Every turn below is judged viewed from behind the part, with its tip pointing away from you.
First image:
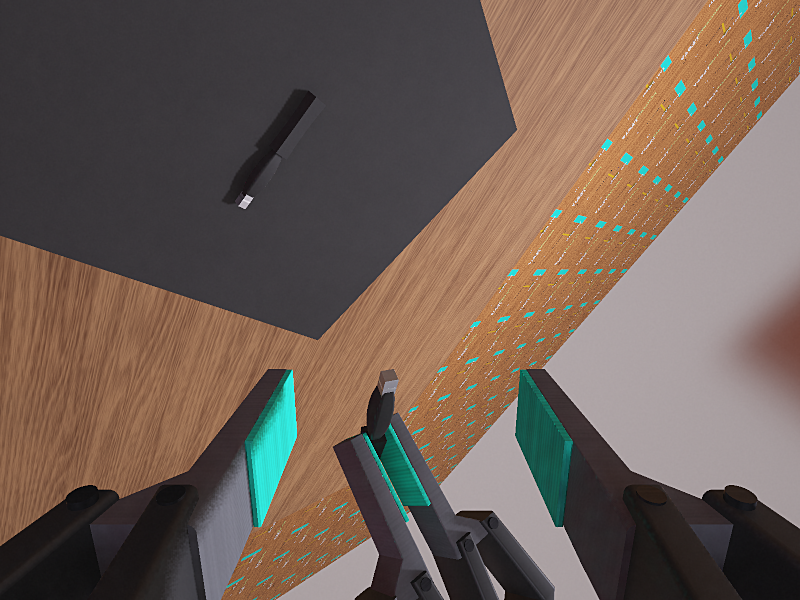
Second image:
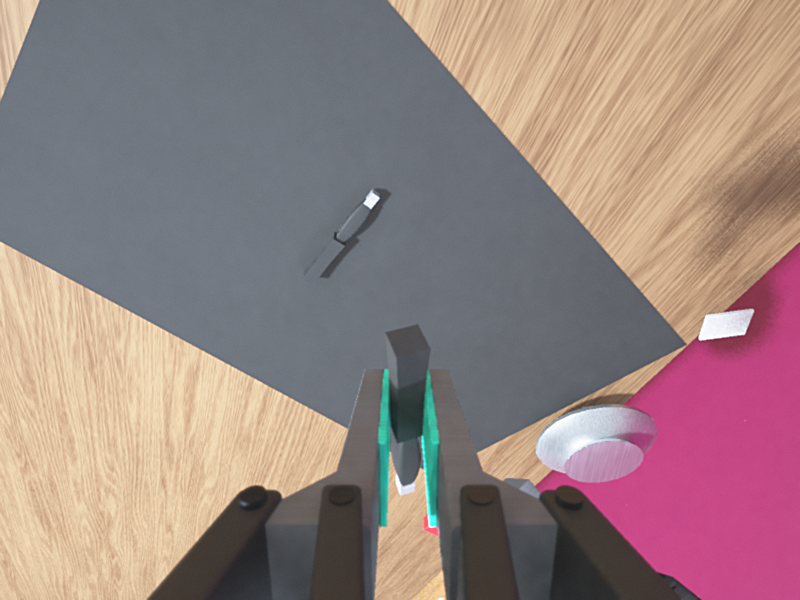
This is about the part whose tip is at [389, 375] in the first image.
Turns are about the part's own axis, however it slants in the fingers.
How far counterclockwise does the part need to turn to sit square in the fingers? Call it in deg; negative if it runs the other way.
-18.9
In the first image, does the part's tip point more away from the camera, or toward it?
toward
